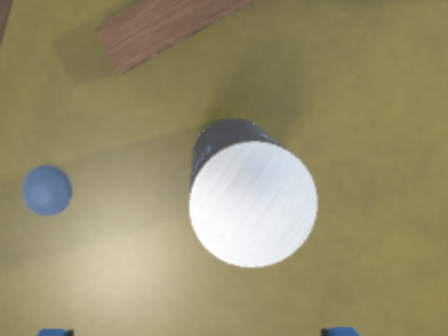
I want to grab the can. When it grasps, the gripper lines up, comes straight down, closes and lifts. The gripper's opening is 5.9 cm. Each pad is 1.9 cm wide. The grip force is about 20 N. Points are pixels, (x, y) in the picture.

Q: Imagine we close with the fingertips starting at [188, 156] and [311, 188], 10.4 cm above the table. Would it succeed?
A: Yes
